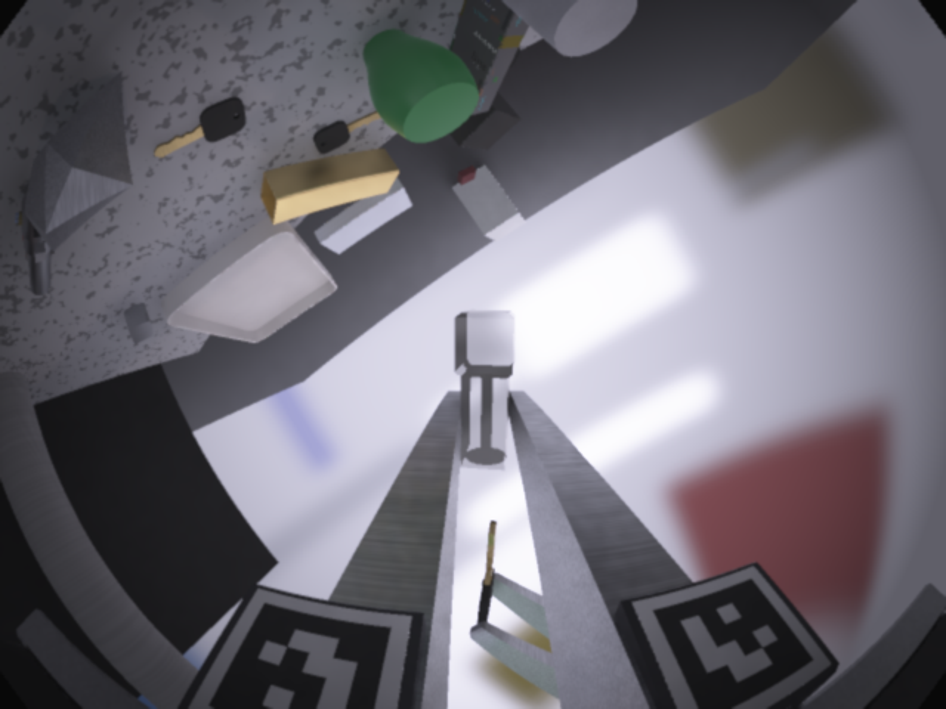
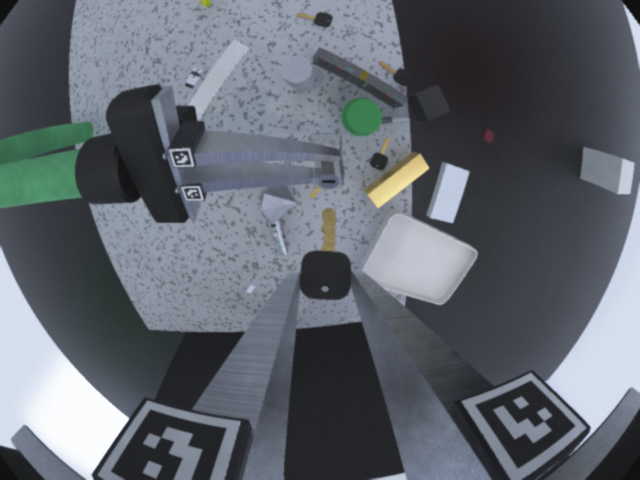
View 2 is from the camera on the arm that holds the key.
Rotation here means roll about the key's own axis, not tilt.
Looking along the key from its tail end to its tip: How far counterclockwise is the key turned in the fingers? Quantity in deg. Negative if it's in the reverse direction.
0
